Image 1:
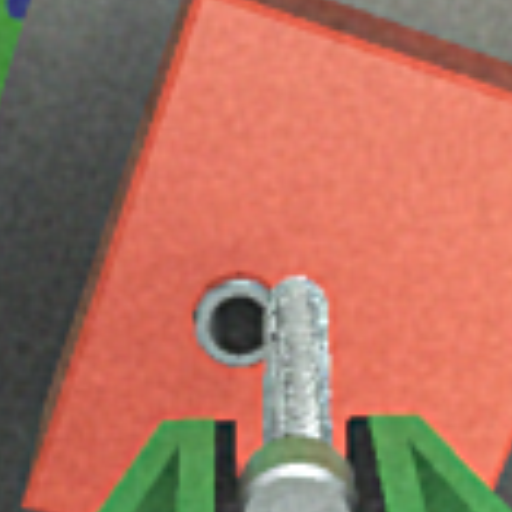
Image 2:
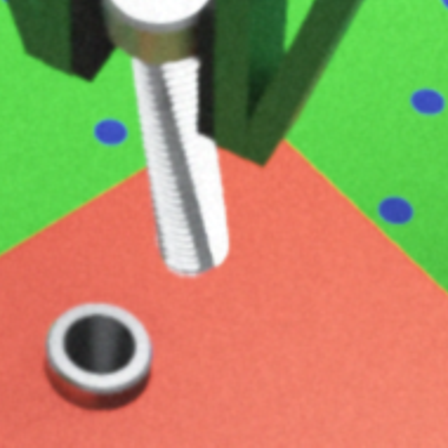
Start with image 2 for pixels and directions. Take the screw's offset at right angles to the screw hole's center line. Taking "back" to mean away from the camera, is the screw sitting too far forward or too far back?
too far back
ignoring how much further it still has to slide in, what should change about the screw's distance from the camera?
make it closer
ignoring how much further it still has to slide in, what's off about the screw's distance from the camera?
it's too far
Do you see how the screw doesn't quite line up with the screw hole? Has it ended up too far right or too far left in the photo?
It's ended up too far right.
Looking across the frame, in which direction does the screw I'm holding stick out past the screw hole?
To the right.
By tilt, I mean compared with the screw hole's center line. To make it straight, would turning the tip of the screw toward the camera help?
Yes
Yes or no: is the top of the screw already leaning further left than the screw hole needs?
yes
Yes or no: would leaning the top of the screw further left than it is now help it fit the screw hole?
no
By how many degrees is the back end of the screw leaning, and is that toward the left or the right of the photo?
7°, toward the left.
